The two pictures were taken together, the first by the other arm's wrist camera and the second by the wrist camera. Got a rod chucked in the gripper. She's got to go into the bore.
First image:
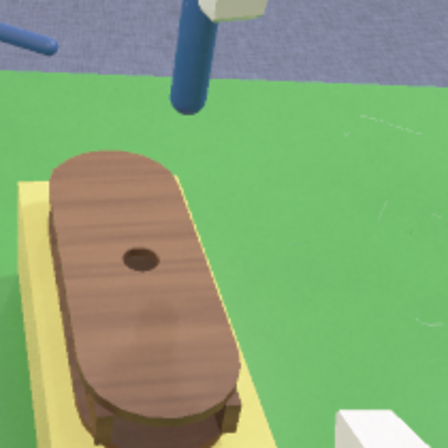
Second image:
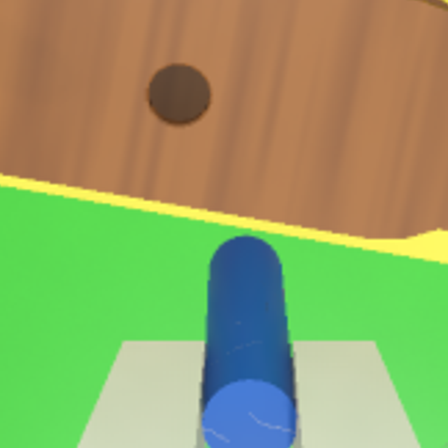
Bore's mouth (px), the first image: (140, 258)
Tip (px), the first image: (186, 112)
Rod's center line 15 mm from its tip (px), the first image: (195, 43)
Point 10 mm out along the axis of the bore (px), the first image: (144, 220)
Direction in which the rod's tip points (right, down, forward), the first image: [-0.08, 0.81, 0.58]
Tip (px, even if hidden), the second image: (244, 259)
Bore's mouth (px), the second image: (178, 95)
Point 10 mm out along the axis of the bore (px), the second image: (174, 115)
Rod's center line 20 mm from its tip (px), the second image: (247, 343)
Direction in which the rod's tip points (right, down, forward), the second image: [-0.01, -0.18, 0.98]
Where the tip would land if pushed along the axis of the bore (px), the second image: (244, 176)
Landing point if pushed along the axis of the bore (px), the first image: (171, 227)

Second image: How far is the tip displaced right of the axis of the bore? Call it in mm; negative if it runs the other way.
8

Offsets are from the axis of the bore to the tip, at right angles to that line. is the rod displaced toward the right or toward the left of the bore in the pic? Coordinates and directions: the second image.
toward the right

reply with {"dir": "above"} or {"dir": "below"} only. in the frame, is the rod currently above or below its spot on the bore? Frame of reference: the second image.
{"dir": "below"}

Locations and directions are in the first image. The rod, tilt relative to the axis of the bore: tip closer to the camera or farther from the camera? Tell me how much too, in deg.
1.0° closer
